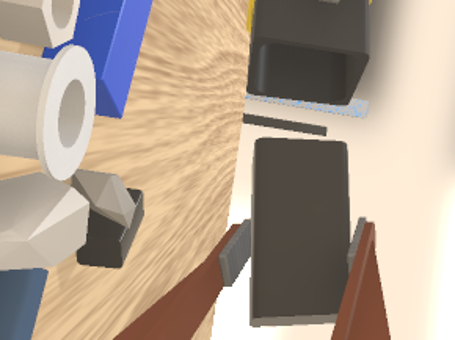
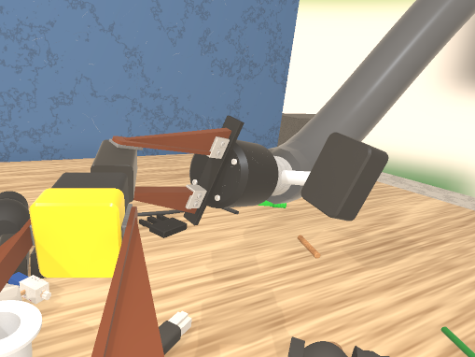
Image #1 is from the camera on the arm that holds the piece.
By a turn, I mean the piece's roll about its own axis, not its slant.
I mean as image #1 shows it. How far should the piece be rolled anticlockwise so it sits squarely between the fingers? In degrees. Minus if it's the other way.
20
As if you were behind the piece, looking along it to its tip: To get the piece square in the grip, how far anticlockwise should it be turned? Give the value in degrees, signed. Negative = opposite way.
20
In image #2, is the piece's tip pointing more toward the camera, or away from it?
Toward
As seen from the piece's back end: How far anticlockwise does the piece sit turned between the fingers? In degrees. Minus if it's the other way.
-20
